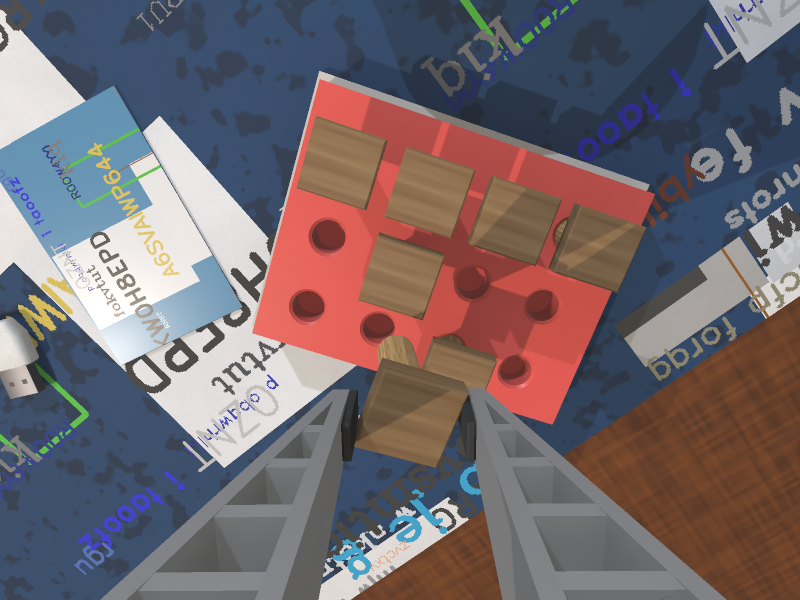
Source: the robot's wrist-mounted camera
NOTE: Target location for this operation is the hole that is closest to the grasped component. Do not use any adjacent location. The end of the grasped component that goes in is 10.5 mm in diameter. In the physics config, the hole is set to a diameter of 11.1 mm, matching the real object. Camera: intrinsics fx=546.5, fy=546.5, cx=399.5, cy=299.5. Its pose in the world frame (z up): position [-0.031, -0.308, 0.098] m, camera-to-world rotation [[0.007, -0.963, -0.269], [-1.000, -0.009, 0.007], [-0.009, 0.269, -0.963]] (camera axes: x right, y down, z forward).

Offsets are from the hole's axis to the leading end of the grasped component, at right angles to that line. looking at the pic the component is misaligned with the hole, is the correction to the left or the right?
to the left

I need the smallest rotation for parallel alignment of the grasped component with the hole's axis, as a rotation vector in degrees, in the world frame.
[-6, 2, 0]

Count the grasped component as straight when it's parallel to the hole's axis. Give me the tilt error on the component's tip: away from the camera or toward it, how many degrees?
Toward the camera, 2°

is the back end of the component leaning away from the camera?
yes

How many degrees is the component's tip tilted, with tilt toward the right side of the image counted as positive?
-6°

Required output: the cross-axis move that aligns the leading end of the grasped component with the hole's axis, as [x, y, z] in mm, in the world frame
[-4.2, 6.4, 0.0]

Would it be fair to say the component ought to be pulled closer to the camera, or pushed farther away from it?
pushed

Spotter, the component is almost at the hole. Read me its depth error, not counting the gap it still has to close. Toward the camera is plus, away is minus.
+5 mm

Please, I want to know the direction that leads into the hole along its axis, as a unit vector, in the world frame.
[0.00, 0.00, -1.00]

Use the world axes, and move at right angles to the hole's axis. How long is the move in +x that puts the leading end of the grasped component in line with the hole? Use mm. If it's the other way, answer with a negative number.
-4
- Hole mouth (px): [378, 329]
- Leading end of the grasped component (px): [395, 352]
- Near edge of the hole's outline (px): [380, 314]
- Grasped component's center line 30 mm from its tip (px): [407, 403]
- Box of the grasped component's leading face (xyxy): [377, 335, 414, 369]
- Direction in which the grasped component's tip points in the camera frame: [-0.10, -0.31, 0.95]
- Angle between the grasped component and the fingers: 8°
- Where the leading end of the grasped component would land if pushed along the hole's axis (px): [397, 318]
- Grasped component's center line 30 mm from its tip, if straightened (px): [393, 399]
